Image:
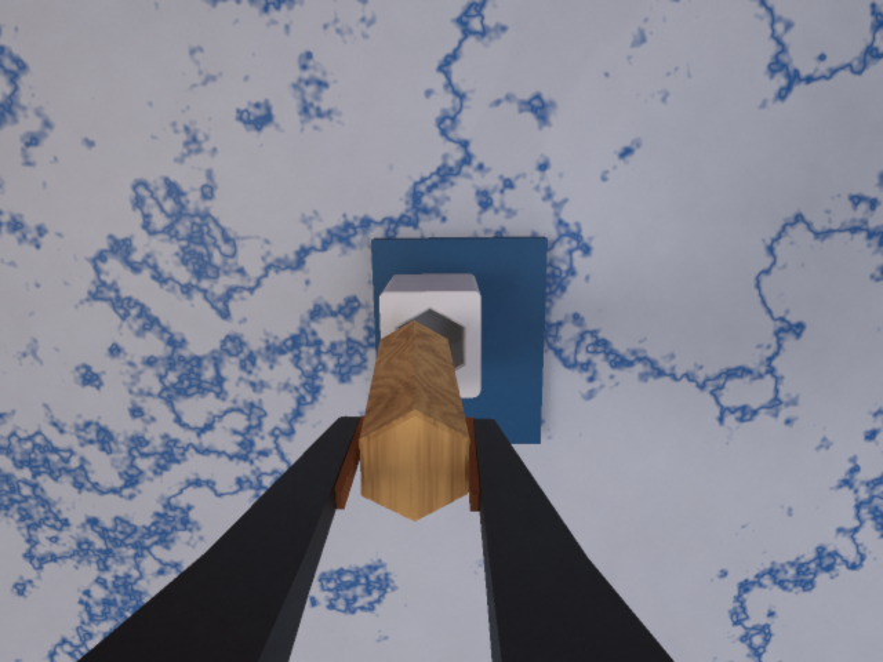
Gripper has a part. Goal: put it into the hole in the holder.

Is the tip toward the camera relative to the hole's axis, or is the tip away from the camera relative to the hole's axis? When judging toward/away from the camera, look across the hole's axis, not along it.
away

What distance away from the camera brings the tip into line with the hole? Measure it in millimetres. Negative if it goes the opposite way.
-3.3

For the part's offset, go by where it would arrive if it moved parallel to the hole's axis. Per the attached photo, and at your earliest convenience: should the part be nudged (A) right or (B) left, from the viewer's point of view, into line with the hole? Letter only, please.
A

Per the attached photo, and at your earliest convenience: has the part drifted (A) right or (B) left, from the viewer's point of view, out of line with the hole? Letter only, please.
B

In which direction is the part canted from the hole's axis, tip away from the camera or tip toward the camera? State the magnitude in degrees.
toward, 1°

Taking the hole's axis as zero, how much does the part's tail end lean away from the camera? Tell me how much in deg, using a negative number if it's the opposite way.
+1
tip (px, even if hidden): (414, 356)
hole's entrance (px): (430, 346)
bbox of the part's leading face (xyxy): [383, 324, 444, 388]
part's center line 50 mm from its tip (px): (414, 417)
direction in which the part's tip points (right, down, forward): [-0.05, -0.26, 0.96]
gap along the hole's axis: 5.3 mm
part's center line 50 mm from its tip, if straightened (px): (402, 413)
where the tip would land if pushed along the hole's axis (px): (415, 352)
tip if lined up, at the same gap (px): (430, 350)
